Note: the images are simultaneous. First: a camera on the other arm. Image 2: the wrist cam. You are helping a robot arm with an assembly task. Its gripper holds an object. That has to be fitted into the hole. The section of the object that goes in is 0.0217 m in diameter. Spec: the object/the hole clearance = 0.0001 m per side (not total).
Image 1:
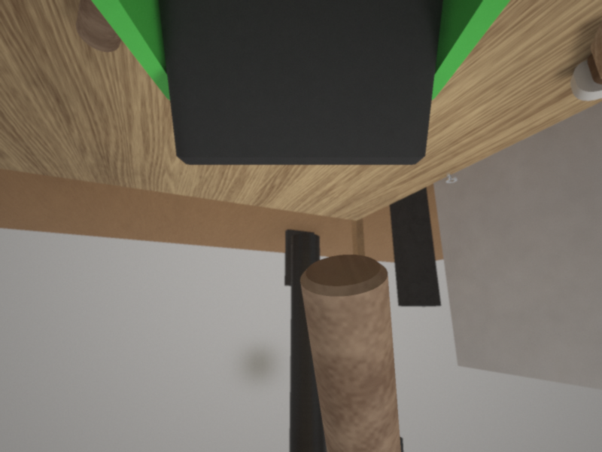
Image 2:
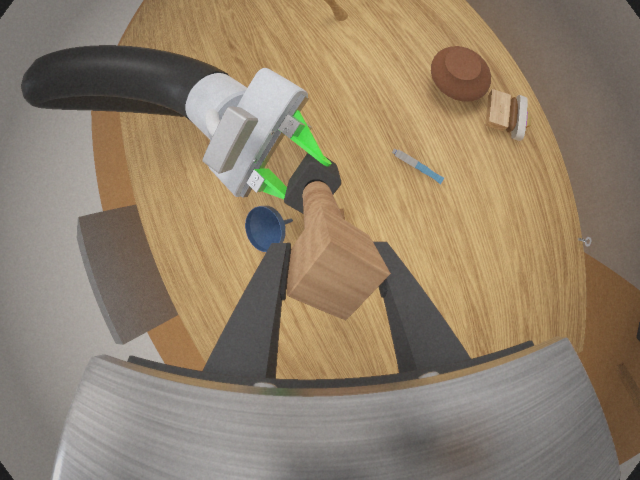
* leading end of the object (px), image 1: (342, 268)
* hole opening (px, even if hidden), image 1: (313, 157)
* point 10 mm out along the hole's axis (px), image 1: (313, 198)
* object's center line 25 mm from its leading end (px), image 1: (352, 353)
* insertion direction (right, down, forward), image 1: [0.00, -0.96, -0.29]
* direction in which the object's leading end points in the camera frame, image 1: [-0.14, -0.95, -0.26]
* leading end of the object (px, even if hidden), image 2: (316, 194)
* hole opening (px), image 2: (316, 190)
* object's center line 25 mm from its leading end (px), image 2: (319, 205)
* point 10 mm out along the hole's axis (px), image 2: (316, 195)
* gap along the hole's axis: 27 mm
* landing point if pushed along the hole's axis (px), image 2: (316, 181)
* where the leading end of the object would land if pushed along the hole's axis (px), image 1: (347, 159)

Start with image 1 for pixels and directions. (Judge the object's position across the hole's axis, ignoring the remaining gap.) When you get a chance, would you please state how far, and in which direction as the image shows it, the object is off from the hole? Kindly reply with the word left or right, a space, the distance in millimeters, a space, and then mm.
right 8 mm

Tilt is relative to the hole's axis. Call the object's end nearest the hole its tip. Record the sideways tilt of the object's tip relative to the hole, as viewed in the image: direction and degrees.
Left, 8°

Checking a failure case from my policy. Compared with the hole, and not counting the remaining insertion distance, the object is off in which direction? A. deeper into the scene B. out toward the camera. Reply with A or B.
B

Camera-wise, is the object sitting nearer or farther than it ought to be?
nearer

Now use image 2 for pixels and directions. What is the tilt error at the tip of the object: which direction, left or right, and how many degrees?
Left, 4°

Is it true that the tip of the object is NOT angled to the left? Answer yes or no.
no
